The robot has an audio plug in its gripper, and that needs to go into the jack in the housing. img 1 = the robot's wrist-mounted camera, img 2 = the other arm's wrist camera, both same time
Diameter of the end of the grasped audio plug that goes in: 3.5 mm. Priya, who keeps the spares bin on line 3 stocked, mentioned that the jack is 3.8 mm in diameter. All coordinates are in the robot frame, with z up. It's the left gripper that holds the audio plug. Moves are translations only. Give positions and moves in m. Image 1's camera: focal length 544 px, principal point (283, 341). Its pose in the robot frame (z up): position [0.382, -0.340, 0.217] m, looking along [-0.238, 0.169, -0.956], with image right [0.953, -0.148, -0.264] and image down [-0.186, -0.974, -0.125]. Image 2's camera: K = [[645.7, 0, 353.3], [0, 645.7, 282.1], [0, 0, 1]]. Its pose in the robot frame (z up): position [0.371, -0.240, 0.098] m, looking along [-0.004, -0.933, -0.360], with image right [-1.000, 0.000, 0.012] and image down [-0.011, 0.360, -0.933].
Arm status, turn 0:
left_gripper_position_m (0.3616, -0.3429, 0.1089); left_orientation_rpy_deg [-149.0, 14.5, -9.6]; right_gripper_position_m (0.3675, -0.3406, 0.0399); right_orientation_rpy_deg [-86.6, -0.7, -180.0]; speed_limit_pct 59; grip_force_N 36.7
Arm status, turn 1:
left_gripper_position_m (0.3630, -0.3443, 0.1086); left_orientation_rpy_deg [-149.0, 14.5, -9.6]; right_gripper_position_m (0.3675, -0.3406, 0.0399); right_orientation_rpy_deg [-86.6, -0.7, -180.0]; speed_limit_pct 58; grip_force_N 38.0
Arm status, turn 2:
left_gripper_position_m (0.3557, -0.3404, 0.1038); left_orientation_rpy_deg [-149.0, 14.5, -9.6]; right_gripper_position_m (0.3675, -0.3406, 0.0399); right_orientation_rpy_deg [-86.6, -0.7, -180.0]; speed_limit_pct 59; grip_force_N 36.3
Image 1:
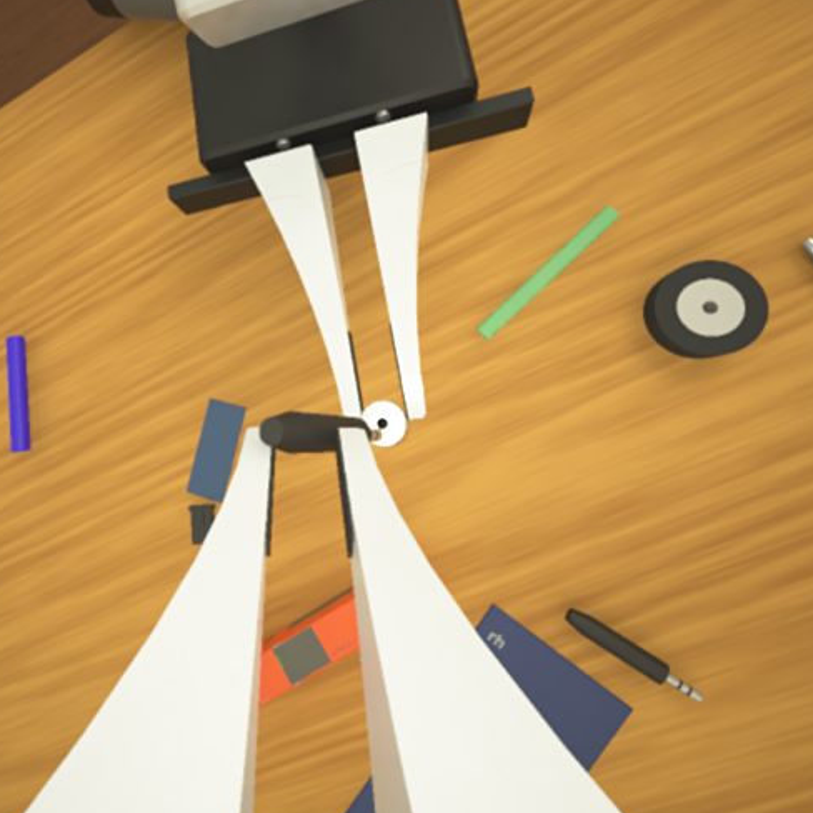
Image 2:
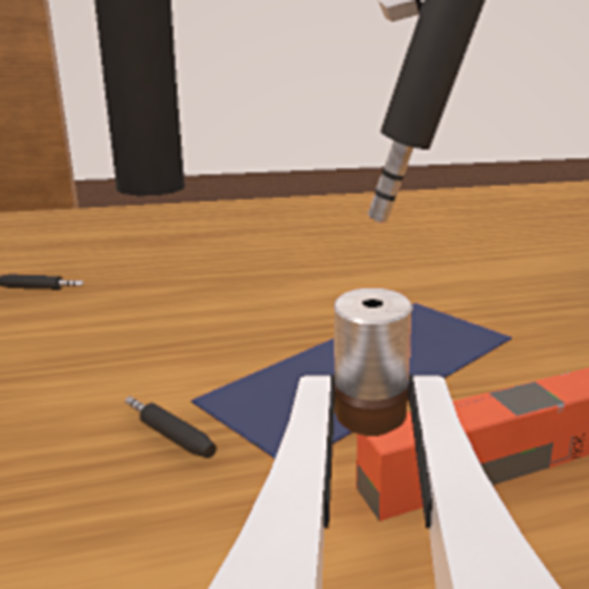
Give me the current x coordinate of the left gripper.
0.3557 m
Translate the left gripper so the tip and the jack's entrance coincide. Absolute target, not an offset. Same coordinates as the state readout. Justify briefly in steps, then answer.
Now at (0.3557, -0.3404, 0.1038)
Move by (0.0004, 0.0027, -0.0139)
x: 0.3557 + 0.0004 = 0.3561
y: -0.3404 + 0.0027 = -0.3377
z: 0.1038 - 0.0139 = 0.0899
So: (0.3561, -0.3377, 0.0899)
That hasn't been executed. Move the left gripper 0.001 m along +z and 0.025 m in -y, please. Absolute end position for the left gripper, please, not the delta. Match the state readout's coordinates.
(0.3557, -0.3654, 0.1048)
